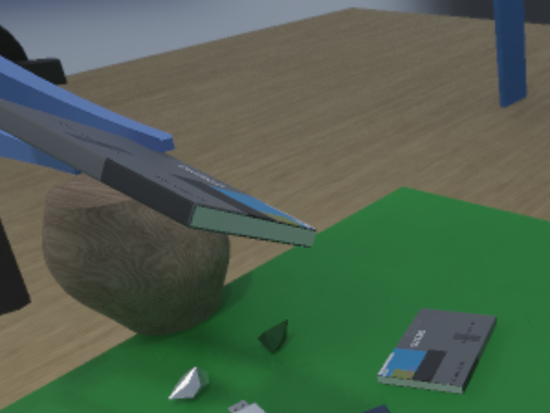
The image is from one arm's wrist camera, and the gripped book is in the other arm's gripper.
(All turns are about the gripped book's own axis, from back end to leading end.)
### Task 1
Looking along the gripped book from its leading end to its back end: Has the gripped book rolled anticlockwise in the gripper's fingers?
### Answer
No

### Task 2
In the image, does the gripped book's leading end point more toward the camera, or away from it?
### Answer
Toward

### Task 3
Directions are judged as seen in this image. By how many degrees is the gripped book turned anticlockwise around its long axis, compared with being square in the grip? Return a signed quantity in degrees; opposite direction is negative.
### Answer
-27
